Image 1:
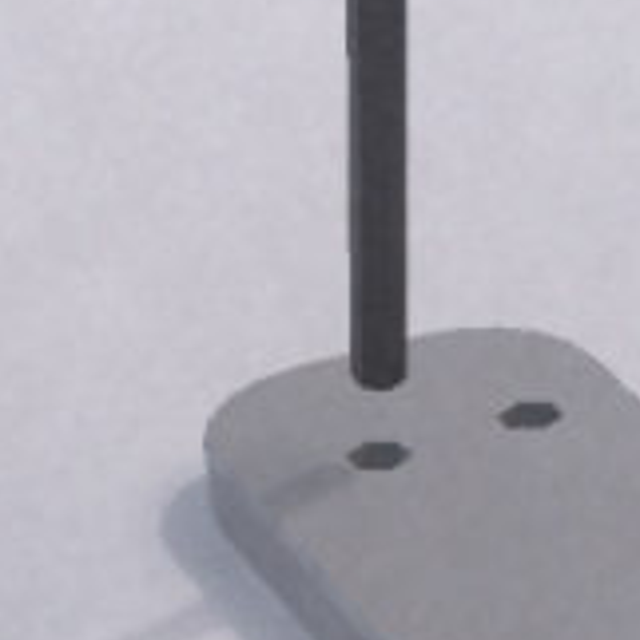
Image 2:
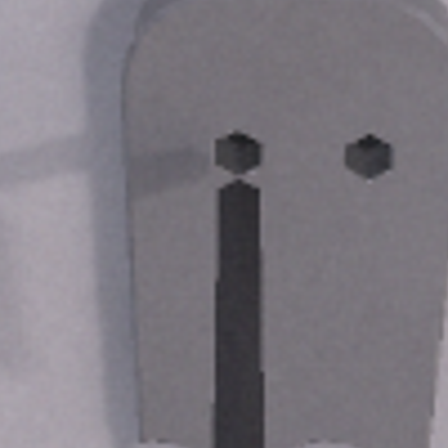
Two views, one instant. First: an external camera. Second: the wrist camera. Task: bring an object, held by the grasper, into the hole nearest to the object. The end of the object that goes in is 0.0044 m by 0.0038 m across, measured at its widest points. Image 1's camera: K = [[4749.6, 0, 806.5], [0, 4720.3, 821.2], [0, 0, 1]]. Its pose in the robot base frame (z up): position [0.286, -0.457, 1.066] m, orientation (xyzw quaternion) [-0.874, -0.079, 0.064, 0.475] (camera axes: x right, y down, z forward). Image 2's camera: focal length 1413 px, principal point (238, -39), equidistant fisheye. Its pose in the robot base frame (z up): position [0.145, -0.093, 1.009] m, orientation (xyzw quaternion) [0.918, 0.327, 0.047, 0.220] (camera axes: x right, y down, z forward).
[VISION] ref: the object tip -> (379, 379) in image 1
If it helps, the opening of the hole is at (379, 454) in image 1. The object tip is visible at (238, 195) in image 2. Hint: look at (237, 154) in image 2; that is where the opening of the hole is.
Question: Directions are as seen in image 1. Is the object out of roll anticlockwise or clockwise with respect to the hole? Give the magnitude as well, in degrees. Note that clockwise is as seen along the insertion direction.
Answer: 0 deg

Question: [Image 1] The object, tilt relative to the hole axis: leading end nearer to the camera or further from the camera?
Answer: further

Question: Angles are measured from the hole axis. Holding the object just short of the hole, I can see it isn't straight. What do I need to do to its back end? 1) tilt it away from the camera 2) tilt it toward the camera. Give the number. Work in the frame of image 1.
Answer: 1

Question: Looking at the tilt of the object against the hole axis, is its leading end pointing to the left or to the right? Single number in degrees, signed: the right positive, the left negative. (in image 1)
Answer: -5

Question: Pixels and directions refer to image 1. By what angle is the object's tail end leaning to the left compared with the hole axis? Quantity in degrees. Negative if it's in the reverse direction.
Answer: -5

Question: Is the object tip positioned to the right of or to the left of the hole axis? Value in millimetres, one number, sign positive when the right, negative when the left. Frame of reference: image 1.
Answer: 1

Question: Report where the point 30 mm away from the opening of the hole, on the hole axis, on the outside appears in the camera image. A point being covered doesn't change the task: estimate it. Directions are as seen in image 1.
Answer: (343, 88)

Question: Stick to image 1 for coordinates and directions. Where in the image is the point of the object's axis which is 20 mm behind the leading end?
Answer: (377, 139)

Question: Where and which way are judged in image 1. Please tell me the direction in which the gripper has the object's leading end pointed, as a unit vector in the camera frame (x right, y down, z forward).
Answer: [-0.05, 0.82, 0.57]

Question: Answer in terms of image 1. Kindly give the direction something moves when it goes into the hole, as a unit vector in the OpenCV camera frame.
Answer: [0.04, 0.84, 0.54]

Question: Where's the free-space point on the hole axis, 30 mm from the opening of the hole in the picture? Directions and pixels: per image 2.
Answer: (215, 367)

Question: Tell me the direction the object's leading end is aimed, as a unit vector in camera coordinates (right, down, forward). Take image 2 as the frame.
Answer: [0.00, -0.50, 0.87]

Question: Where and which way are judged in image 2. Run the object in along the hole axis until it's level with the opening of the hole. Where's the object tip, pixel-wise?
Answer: (242, 157)

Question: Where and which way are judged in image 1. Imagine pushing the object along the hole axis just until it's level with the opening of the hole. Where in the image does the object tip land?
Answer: (386, 454)
